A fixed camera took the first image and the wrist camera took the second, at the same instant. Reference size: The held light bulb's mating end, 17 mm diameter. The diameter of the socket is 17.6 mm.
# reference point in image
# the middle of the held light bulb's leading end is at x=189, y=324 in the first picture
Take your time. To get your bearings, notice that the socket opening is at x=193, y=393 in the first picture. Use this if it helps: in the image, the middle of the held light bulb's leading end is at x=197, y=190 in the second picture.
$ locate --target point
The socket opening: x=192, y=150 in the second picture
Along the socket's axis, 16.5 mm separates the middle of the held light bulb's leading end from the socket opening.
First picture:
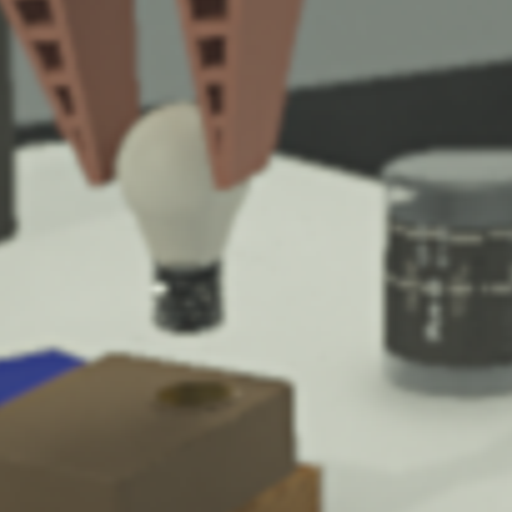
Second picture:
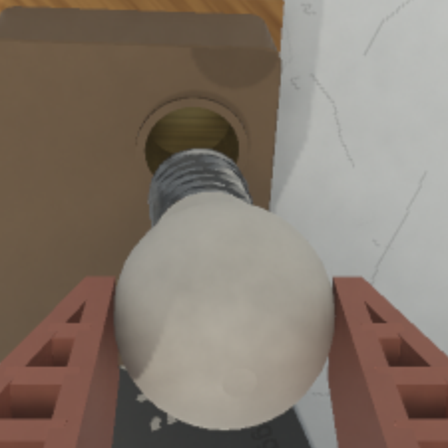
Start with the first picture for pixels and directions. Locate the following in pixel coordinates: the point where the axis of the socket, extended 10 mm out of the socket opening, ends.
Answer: x=190, y=351
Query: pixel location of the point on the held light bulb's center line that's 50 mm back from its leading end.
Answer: x=183, y=108
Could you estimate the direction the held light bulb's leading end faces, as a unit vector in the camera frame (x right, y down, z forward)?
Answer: [0.06, 0.91, 0.40]
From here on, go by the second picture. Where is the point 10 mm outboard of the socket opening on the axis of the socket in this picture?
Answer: x=195, y=174
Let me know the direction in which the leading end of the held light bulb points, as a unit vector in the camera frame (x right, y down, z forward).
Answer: [-0.11, -0.34, 0.93]
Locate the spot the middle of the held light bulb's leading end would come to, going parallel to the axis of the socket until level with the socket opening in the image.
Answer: x=192, y=150
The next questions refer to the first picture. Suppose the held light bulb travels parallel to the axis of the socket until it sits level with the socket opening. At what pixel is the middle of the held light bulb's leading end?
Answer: x=193, y=393
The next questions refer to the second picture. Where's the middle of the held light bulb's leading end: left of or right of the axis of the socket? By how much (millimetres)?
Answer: 0.0 mm
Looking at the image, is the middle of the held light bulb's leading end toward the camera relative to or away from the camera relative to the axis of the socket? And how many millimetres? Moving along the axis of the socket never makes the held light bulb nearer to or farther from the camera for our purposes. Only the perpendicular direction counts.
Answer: 0.0 mm
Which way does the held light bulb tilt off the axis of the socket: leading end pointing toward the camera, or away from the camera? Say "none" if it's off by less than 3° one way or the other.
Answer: none
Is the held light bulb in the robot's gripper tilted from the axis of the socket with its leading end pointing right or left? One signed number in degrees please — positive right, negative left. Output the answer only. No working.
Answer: -2.6
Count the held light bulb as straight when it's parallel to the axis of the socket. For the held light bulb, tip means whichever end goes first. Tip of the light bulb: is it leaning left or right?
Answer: Left.
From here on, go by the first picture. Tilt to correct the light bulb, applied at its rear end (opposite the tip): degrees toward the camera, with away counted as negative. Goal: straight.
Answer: -1.5°
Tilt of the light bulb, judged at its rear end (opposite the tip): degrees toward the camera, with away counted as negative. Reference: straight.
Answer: 1.5°
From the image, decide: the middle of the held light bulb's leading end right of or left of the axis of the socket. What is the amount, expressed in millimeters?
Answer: 0.0 mm
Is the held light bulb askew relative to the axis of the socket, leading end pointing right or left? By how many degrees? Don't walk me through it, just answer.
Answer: Left, 2.1°
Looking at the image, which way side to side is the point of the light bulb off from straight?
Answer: Left
